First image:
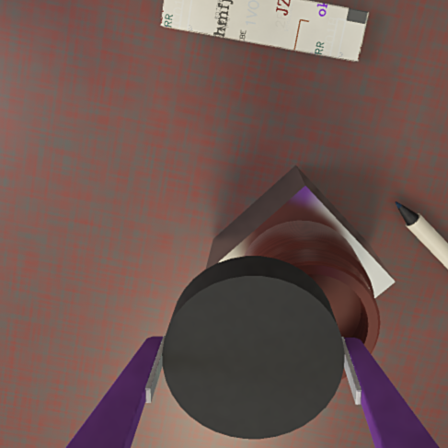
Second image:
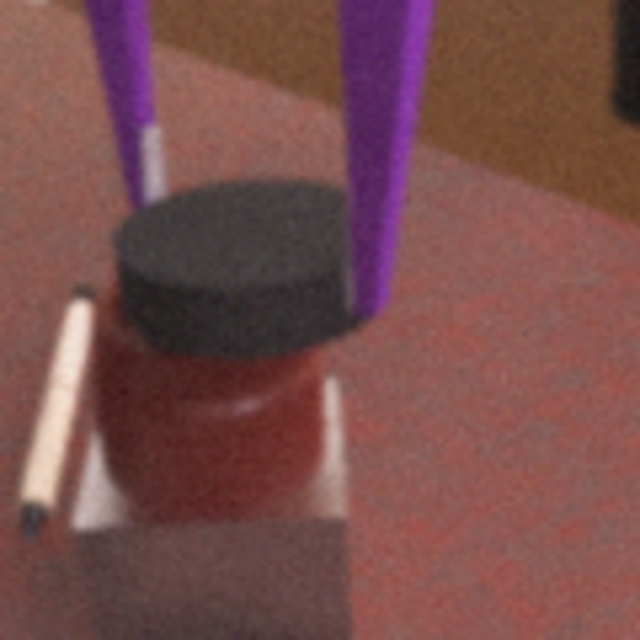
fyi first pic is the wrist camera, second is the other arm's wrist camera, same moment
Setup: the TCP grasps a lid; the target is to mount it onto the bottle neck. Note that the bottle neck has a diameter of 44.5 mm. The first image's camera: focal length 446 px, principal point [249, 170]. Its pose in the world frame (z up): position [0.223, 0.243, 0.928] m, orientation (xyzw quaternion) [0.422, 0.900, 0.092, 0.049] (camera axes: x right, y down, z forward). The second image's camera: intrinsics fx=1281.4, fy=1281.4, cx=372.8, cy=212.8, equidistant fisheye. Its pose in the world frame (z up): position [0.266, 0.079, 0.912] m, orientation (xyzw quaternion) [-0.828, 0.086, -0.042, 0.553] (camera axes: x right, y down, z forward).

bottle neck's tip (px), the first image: [310, 327]
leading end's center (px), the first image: [253, 332]
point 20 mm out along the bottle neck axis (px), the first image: [319, 367]
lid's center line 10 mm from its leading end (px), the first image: [253, 352]
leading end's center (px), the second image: [253, 295]
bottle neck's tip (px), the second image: [199, 299]
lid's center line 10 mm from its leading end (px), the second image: [249, 246]
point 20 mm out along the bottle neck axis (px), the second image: [191, 205]
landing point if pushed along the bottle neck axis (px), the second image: [256, 330]
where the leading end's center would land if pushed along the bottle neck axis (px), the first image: [253, 319]
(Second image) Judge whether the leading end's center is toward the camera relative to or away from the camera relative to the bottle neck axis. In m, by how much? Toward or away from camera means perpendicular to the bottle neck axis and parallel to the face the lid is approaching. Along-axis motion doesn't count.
0.0154 m toward
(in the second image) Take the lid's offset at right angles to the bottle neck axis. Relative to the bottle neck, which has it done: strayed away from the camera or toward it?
toward
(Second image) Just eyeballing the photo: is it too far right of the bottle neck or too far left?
It's too far right.
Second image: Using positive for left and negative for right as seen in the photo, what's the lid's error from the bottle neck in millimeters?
-10.4 mm
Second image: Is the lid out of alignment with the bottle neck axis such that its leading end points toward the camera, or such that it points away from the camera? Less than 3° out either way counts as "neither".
neither
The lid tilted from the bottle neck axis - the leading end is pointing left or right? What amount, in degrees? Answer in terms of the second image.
1° right
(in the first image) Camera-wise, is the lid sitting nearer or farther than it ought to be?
nearer
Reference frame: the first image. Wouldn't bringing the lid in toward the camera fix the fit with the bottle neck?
No
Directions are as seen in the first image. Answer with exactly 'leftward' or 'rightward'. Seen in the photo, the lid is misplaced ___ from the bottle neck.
leftward
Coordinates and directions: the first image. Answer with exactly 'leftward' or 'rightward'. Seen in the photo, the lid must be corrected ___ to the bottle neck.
rightward
